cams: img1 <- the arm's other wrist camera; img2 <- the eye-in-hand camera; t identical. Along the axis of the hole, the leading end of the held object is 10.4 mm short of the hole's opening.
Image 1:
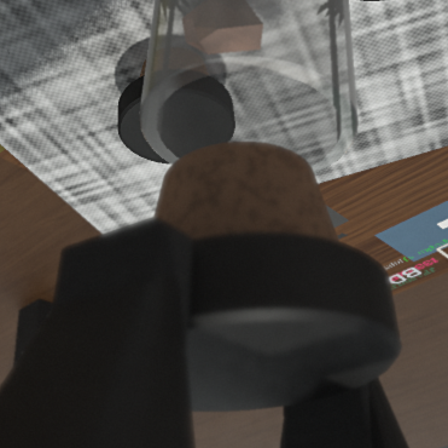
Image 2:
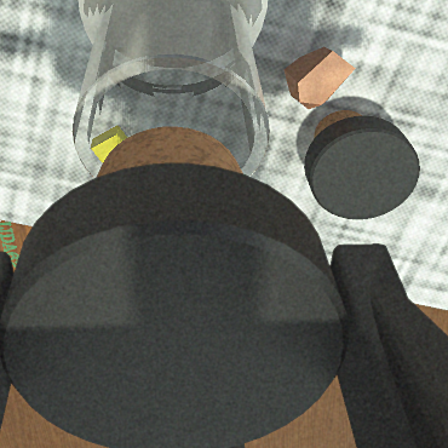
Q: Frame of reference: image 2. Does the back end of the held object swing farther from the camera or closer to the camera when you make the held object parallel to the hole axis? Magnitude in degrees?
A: farther, 4.3°
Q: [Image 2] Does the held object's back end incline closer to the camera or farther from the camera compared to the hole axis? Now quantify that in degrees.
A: closer, 4.3°
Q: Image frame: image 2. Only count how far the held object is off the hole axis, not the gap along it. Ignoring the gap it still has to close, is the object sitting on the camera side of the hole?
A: No
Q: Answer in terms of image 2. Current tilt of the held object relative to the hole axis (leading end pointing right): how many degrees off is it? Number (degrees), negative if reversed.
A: -1.6
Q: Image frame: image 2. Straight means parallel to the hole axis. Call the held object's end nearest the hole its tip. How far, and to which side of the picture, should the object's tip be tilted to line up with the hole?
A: 1.6° to the right
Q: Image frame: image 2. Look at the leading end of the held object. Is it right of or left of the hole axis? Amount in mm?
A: 0.0 mm
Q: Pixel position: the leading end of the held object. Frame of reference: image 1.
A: (239, 185)
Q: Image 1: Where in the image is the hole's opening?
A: (249, 131)
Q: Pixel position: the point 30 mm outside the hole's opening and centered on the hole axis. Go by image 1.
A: (245, 294)
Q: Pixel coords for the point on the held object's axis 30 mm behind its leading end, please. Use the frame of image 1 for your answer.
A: (249, 364)
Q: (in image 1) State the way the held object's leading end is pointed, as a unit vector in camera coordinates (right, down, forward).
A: [-0.09, -0.84, 0.53]
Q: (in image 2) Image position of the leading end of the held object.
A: (169, 185)
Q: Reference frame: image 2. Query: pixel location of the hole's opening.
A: (170, 139)
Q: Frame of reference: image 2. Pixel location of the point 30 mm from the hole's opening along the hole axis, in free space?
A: (168, 278)
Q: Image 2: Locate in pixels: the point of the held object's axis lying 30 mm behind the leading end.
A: (173, 348)
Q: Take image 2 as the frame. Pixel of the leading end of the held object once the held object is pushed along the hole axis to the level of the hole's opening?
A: (170, 145)
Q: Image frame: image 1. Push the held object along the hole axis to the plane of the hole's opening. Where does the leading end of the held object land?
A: (241, 134)
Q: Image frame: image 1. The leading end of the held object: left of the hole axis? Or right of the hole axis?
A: left
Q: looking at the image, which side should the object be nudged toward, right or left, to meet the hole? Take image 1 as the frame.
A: right
